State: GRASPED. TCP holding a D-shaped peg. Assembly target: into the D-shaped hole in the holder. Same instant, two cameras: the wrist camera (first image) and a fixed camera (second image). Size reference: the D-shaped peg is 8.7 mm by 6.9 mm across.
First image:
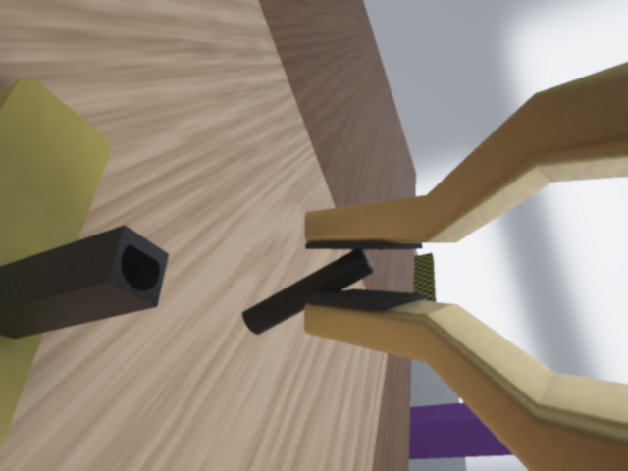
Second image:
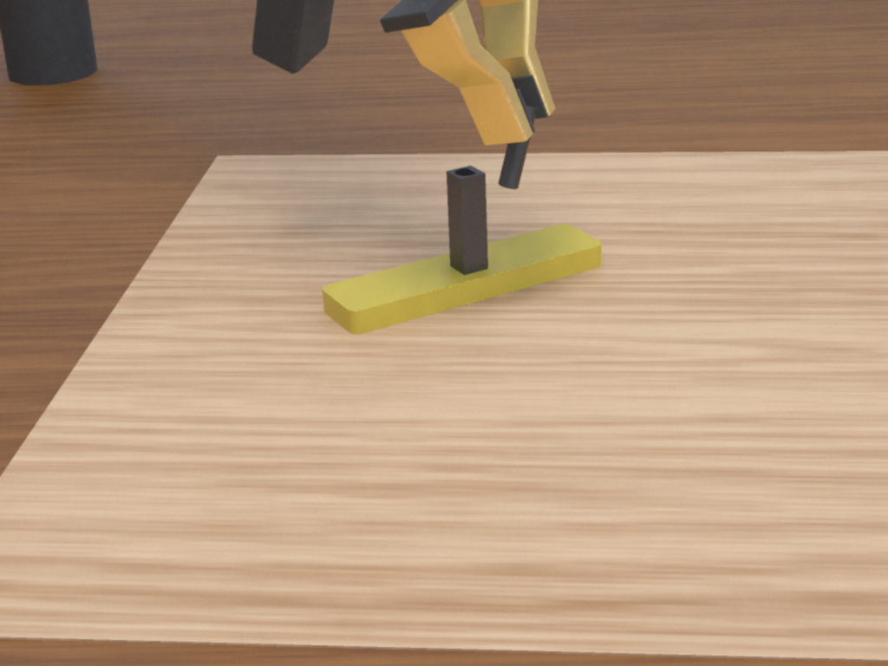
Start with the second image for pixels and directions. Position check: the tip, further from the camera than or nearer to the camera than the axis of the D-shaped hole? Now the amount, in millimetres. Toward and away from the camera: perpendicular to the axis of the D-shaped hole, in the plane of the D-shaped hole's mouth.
nearer, 29.4 mm
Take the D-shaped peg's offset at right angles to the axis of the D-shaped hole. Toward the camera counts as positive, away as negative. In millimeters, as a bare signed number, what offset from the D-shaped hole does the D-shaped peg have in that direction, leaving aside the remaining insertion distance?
29.4
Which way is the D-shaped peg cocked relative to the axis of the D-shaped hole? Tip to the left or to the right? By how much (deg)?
left, 15°
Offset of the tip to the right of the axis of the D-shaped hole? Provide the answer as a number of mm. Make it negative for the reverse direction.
17.8
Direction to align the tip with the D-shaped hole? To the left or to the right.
left
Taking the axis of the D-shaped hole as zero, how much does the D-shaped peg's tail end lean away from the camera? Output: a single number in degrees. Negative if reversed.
10
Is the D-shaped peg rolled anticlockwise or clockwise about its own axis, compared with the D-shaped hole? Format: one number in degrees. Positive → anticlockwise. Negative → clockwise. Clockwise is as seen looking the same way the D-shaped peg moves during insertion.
28
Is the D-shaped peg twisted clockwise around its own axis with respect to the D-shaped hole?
no
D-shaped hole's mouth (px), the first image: [141, 266]
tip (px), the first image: [250, 320]
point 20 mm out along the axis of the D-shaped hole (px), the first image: [223, 243]
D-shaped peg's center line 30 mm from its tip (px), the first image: [350, 265]
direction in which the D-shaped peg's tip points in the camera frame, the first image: [-0.85, 0.49, 0.19]
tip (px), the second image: [507, 186]
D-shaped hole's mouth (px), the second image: [465, 172]
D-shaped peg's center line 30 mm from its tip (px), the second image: [524, 116]
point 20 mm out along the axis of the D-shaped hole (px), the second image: [464, 128]
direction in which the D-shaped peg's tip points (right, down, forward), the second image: [-0.22, 0.94, 0.27]
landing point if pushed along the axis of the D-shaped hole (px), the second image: [508, 194]
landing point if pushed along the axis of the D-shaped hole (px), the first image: [239, 322]
